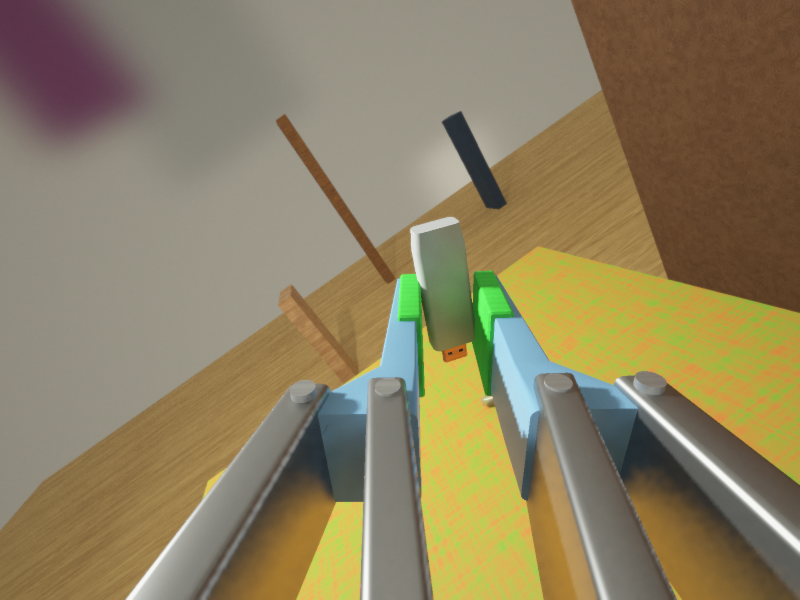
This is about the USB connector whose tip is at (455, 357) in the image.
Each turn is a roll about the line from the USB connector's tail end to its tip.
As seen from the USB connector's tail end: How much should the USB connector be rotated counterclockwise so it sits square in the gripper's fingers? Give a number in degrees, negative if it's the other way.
-15
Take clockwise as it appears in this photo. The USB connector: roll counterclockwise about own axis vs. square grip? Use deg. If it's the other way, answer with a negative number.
15
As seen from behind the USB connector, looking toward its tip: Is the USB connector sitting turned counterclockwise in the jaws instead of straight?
yes
